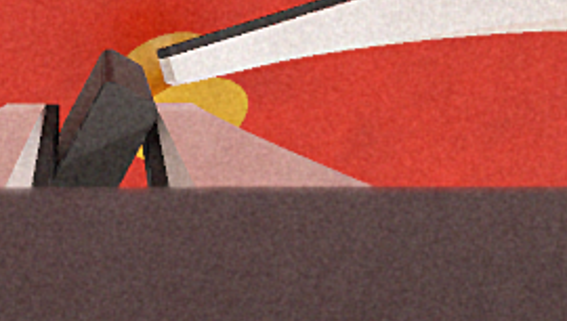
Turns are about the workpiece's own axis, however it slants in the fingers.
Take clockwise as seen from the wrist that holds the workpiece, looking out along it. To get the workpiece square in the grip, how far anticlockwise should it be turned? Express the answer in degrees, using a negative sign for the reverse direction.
28.7

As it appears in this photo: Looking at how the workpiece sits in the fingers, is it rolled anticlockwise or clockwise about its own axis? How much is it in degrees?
Clockwise, 28.7°

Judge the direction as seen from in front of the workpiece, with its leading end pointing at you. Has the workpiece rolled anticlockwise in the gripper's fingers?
Yes
